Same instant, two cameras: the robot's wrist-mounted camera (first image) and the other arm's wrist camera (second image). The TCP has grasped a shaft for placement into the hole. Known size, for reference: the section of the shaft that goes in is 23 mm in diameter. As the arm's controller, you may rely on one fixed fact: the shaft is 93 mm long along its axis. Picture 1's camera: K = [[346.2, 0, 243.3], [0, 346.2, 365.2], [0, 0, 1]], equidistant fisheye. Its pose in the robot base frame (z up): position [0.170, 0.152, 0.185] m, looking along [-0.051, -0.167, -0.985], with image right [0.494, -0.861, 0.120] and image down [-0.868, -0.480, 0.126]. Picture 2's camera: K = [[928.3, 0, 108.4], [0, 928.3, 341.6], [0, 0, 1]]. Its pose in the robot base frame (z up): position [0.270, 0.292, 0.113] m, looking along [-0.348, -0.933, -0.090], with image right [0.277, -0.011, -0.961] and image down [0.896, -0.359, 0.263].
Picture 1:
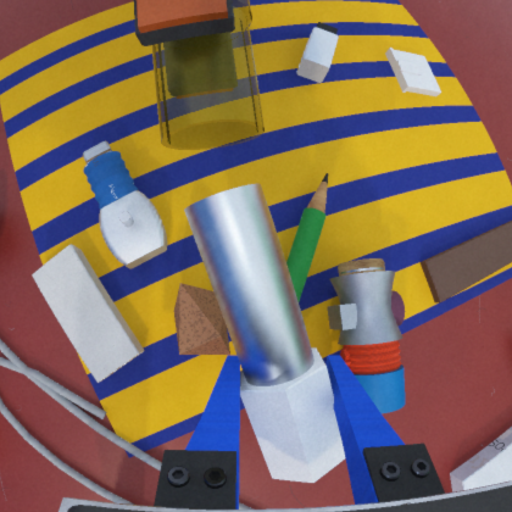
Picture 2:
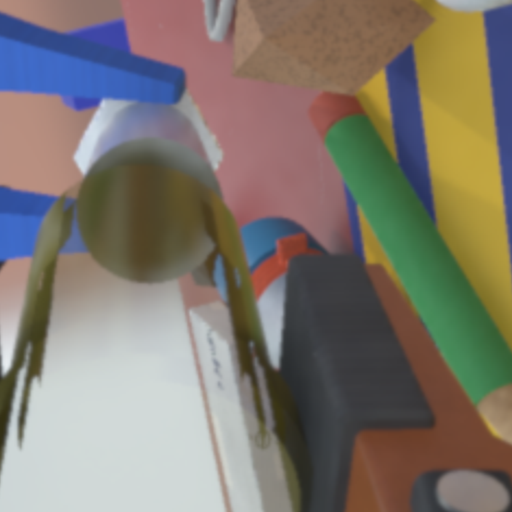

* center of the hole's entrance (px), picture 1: (213, 136)
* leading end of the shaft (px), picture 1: (222, 196)
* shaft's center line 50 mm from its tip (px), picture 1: (274, 352)
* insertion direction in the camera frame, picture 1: [-0.12, -0.92, -0.37]
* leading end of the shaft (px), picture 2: (149, 212)
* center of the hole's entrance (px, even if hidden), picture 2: (138, 264)
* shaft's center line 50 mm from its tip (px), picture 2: (148, 161)
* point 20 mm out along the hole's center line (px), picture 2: (138, 206)
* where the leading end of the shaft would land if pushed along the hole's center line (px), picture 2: (151, 266)
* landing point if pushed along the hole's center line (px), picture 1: (214, 137)
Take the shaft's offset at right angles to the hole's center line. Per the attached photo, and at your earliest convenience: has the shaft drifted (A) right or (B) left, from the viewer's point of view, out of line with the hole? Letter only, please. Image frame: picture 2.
A
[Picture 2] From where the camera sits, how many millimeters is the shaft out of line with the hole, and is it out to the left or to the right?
1.8 mm, to the right
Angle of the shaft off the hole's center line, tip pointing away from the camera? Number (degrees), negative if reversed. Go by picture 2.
-12
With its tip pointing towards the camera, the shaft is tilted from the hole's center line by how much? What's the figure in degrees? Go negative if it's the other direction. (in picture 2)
12
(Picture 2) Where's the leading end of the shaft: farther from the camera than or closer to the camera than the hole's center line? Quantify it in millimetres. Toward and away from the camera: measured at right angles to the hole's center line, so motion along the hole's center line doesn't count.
farther, 0.4 mm
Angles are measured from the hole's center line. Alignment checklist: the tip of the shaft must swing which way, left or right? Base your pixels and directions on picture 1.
right
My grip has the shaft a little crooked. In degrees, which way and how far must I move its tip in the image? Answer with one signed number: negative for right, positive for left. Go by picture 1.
-12°
